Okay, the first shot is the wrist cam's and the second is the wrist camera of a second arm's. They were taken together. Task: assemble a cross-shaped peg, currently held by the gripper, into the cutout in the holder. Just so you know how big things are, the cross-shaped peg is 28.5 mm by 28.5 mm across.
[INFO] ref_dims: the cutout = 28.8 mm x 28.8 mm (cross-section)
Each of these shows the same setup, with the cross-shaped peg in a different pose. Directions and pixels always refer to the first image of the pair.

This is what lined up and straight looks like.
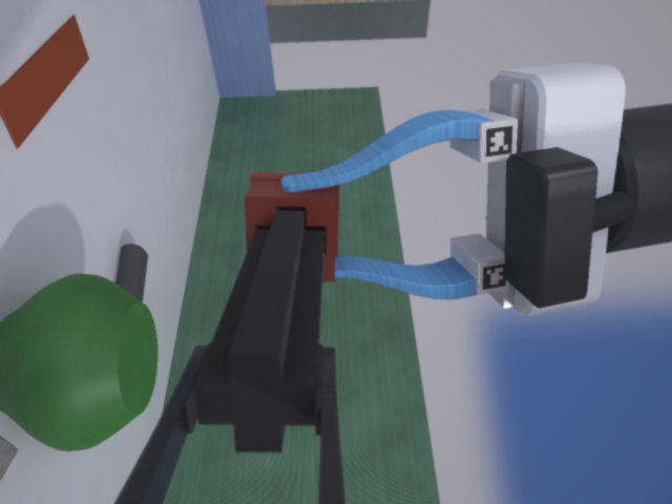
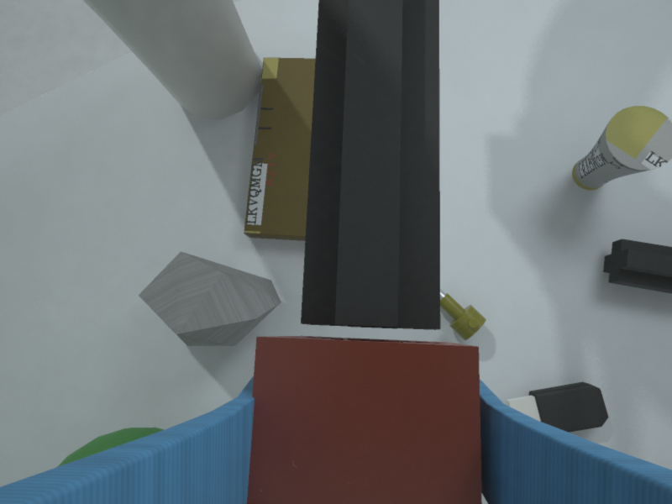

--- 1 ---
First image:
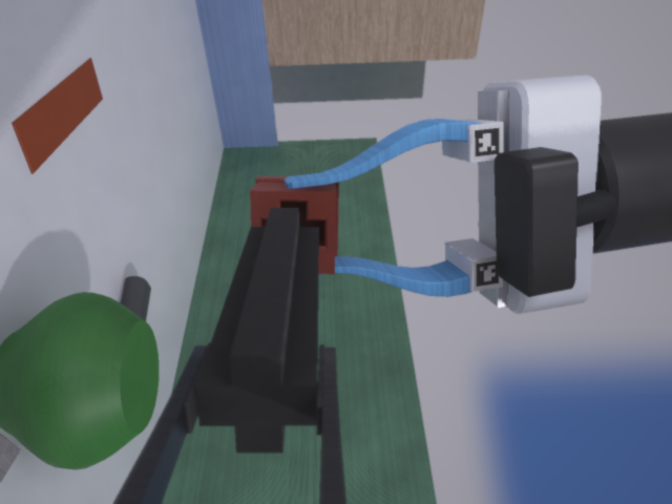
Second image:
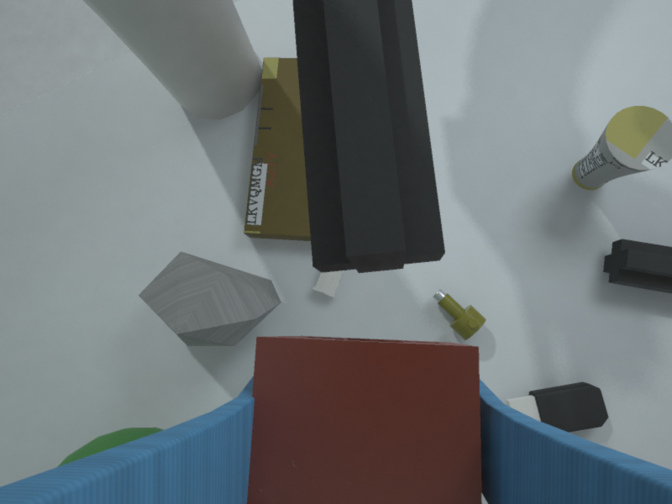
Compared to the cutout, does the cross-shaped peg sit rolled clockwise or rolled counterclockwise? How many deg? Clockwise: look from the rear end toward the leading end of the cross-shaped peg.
0°
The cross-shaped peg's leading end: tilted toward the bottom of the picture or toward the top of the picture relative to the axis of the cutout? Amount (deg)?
7° up
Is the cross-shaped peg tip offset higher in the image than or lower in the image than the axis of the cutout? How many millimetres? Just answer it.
1.4 mm higher
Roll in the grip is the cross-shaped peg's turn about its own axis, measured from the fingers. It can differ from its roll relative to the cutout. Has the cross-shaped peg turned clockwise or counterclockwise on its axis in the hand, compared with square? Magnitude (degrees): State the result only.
0°
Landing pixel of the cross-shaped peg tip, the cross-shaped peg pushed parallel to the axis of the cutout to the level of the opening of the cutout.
[288, 230]
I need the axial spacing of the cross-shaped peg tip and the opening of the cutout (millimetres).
17.1

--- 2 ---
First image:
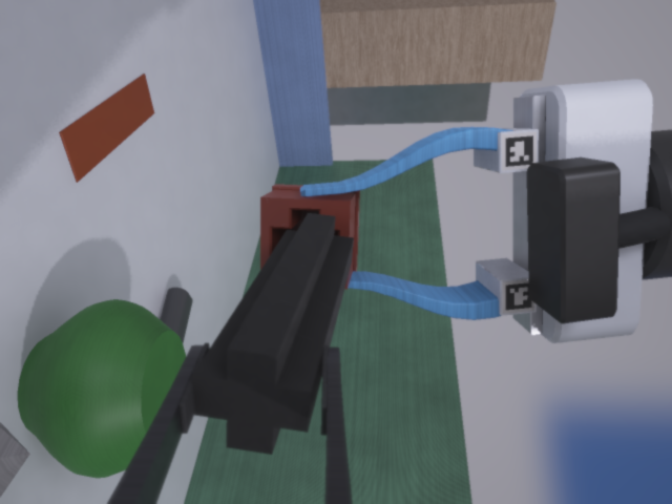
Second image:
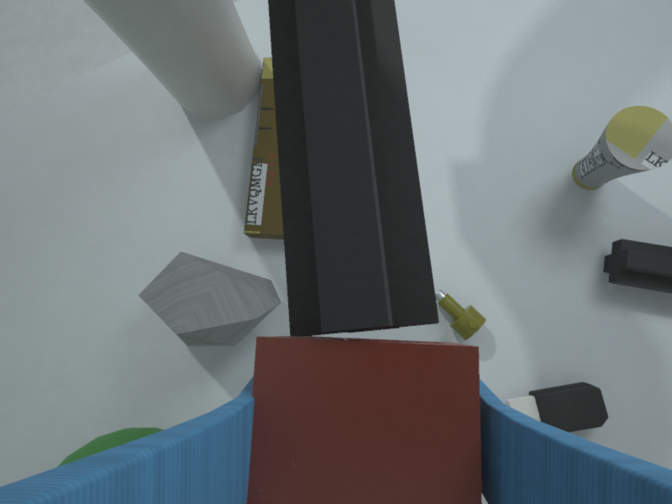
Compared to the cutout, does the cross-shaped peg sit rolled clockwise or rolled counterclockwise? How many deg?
4° clockwise
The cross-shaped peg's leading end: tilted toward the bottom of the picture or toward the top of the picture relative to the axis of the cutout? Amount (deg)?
8° up
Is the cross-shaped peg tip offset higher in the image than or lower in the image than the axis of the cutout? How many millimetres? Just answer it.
0.6 mm lower
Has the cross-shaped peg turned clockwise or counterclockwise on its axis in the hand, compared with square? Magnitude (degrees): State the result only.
4° clockwise
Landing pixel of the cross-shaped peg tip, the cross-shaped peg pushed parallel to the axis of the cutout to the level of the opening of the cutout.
[320, 245]
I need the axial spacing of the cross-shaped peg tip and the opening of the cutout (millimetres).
2.1
